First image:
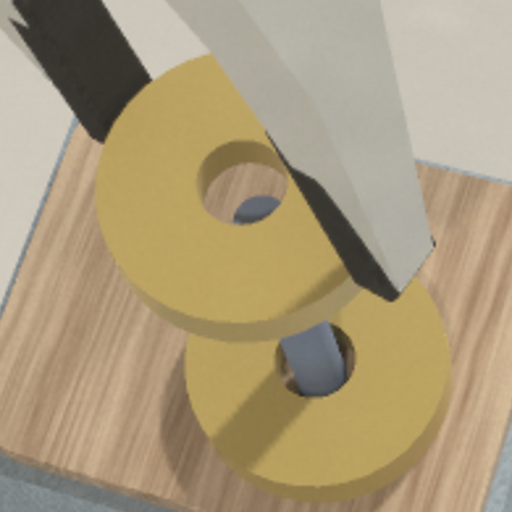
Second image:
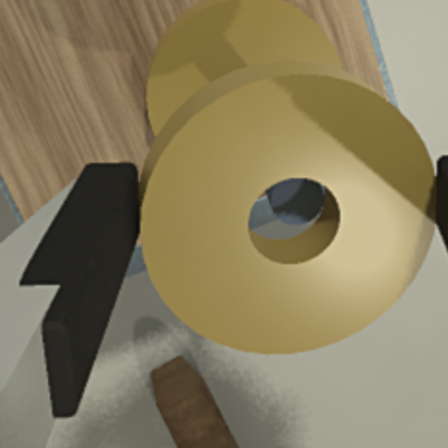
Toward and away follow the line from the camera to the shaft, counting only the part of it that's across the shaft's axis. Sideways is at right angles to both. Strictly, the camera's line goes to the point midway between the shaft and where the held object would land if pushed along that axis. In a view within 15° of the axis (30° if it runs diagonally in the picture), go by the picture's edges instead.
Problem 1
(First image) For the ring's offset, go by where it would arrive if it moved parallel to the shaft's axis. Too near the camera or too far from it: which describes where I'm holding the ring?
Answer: Too far from it.
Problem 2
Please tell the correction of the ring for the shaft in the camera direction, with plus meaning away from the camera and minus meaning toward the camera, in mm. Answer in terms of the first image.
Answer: -2.5 mm
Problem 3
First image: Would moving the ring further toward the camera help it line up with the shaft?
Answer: Yes
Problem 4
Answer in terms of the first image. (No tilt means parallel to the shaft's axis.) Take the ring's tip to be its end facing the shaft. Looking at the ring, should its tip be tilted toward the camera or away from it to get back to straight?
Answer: toward
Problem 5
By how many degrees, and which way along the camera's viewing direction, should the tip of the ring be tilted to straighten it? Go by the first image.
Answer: 2° toward the camera
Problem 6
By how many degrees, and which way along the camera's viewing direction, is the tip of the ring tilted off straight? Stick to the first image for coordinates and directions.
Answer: 2° away from the camera
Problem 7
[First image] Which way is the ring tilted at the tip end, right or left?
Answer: Left
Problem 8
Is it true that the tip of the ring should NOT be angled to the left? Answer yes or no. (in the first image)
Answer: yes
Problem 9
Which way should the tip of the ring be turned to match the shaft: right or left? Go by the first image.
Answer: Right
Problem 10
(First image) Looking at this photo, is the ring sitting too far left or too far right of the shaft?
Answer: It's sitting too far left.
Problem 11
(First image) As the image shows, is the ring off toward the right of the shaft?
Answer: No
